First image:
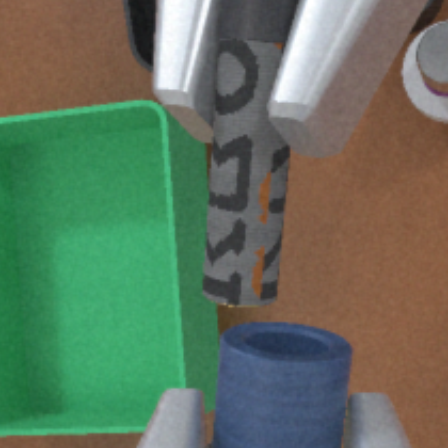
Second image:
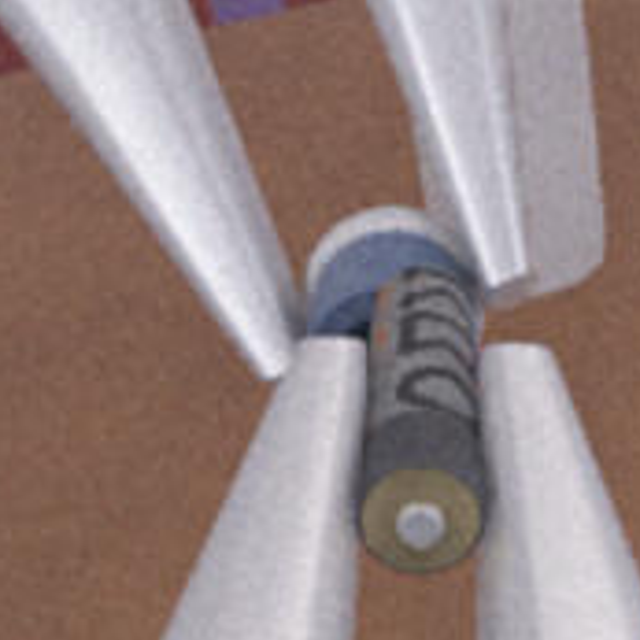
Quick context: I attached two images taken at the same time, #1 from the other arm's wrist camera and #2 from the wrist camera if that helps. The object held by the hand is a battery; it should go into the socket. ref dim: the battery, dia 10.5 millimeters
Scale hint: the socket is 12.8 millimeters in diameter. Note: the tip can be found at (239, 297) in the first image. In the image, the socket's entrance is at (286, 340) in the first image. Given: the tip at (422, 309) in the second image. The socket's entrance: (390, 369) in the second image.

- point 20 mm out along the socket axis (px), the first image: (299, 210)
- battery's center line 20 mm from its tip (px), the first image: (250, 154)
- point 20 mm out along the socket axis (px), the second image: (386, 451)
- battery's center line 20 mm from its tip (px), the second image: (421, 390)
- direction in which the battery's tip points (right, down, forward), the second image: [0.02, -0.33, 0.94]
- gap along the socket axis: 8 mm
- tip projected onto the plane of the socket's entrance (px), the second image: (422, 280)
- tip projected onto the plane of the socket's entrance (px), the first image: (234, 354)
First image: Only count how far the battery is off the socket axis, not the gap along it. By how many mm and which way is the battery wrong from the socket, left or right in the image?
7 mm left
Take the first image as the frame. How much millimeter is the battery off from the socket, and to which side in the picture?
7 mm to the left
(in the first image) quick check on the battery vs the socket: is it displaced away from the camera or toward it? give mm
toward the camera, 9 mm
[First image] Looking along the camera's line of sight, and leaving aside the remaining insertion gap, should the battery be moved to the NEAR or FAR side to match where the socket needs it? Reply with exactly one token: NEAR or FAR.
FAR
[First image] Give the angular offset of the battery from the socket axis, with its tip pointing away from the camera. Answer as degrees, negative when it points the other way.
0
